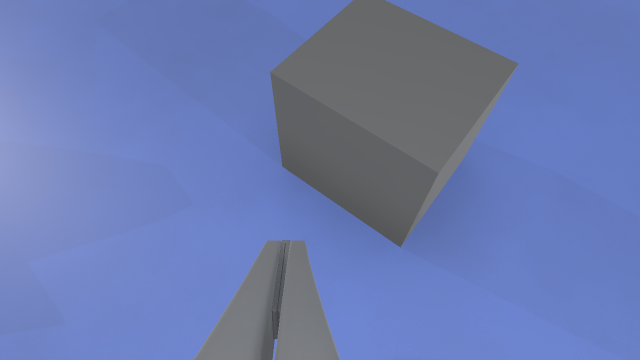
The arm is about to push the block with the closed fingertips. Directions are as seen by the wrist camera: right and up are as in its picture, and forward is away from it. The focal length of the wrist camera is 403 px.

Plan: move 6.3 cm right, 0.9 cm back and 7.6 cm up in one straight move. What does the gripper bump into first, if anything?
The block

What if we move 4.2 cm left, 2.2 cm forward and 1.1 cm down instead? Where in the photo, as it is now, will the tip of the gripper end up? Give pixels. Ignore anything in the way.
(187, 271)
